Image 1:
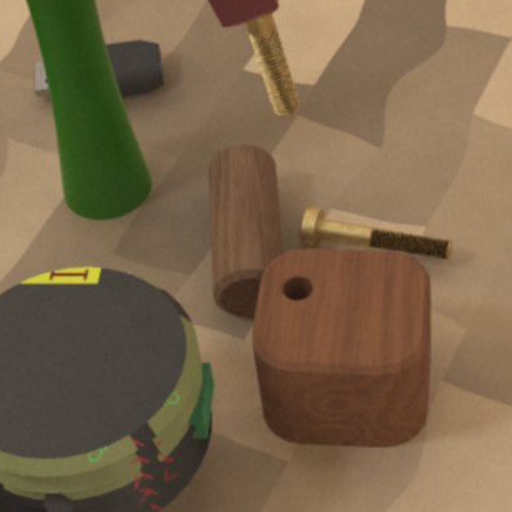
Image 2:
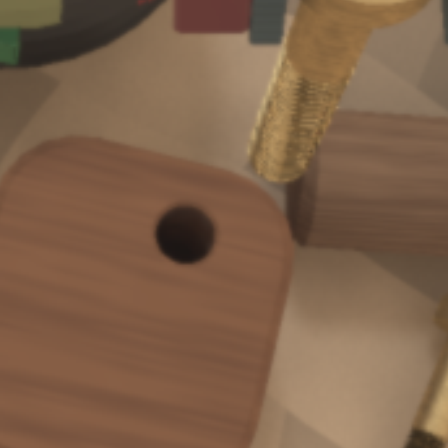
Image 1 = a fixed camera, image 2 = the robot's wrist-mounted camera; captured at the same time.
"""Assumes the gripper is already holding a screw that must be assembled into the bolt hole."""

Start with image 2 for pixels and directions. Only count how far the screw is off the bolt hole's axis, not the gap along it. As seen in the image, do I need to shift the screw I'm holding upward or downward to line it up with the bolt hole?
upward
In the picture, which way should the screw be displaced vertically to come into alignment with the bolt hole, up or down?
Up
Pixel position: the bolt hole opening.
(185, 234)
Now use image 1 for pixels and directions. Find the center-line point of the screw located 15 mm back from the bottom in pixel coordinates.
(270, 55)
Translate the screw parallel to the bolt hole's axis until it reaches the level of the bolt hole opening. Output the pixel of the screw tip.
(304, 277)
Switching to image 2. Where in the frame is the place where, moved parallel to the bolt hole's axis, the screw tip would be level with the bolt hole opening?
(210, 250)
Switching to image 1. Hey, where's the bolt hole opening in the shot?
(297, 287)
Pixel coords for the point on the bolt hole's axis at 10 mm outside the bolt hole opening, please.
(294, 260)
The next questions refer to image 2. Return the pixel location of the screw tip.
(278, 153)
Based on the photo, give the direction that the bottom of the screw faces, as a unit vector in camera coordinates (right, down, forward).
[-0.08, 0.28, 0.96]
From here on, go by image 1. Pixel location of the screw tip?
(286, 107)
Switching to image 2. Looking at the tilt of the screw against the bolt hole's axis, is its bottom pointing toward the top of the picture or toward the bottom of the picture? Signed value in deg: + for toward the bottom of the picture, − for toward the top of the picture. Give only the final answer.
9
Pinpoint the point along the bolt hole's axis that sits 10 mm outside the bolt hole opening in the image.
(193, 220)
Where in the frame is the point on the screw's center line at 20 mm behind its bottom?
(316, 62)
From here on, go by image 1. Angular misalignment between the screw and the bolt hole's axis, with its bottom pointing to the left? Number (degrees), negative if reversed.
-9
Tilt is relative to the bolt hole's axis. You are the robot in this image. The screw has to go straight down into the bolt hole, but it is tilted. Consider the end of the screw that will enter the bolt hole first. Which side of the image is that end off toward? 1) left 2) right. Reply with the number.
2
